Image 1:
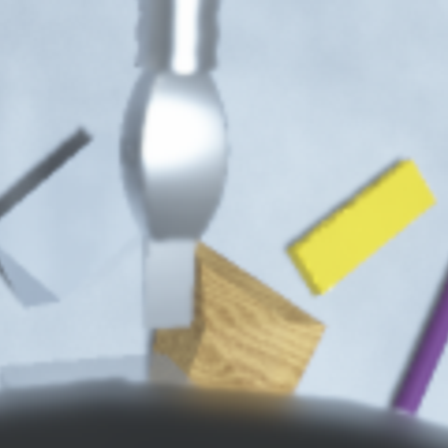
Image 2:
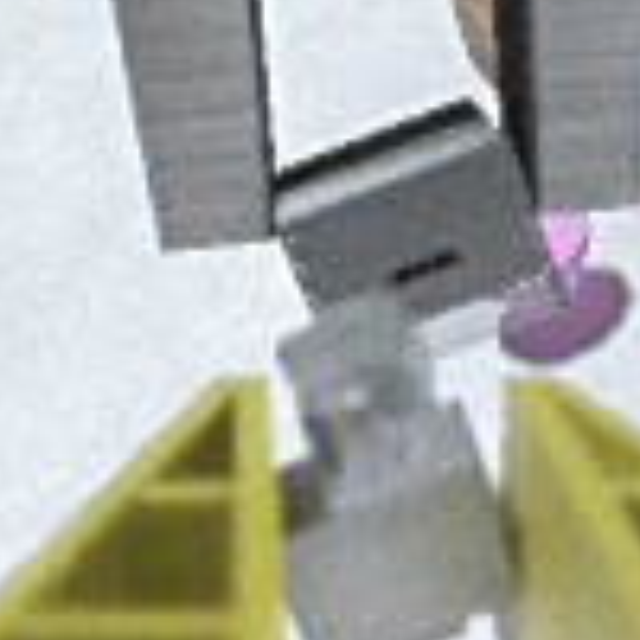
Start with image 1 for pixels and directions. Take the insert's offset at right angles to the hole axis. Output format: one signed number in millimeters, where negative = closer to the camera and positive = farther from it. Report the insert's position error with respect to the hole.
1.1
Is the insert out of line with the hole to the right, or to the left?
right
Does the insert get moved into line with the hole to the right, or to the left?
left
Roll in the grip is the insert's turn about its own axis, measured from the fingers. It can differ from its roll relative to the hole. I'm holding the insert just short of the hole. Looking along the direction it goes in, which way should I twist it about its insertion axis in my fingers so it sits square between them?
Clockwise
